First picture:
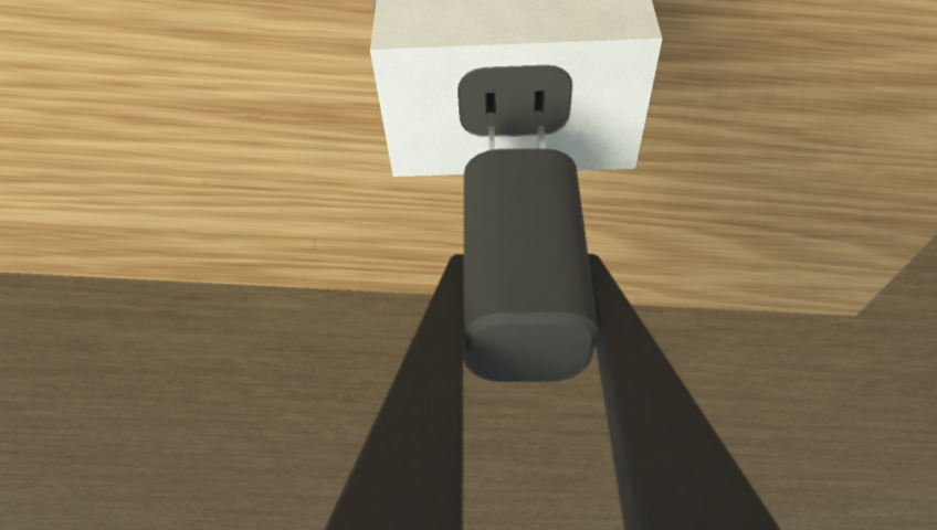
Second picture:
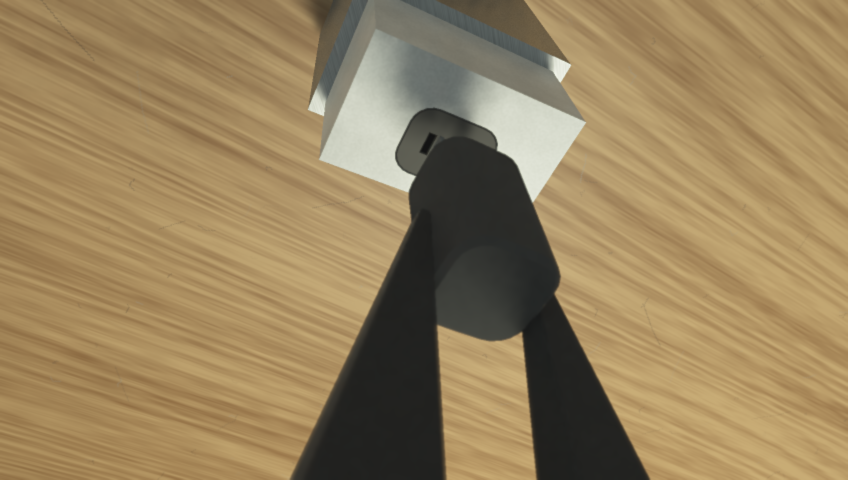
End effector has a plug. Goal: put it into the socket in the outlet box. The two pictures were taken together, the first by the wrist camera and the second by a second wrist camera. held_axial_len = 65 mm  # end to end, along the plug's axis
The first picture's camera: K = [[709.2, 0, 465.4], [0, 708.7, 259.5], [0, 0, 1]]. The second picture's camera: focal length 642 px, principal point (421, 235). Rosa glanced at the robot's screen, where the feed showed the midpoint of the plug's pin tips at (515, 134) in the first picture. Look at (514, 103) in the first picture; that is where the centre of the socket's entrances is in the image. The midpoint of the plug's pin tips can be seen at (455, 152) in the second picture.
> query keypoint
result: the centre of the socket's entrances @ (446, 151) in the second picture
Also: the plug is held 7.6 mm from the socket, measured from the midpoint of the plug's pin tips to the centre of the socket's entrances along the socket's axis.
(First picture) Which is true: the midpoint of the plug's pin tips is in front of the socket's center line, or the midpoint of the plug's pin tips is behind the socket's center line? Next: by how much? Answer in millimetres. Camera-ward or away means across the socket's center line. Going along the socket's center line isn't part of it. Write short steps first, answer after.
The first picture: tip at (515, 134), socket at (514, 103)
The second picture: tip at (455, 152), socket at (446, 151)
Let g be the gap along the axis, d the offset away from the first picture's camera, and s the offset to the right in the first picture
s ≈ -0.4 mm
In the first picture it looks 7.9 mm out along the axis: 0.65 g + 0.76 d = 7.9
In the second picture it looks 1.1 mm out along the axis: 0.48 g - 0.72 d - 0.5 s = 1.1
Solving: g = 7.7 mm, d = 3.9 mm
Answer: behind, 3.9 mm
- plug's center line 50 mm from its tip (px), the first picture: (525, 293)
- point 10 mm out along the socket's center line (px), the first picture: (516, 129)
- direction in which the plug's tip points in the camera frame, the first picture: [0.00, -0.80, 0.60]
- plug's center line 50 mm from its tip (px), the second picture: (480, 253)
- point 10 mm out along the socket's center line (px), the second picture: (450, 167)
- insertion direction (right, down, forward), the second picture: [-0.08, -0.58, 0.81]
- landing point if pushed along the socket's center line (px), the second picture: (452, 141)
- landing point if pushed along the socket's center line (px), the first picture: (514, 114)
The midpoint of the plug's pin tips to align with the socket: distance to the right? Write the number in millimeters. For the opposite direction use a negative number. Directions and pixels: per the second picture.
-2.5
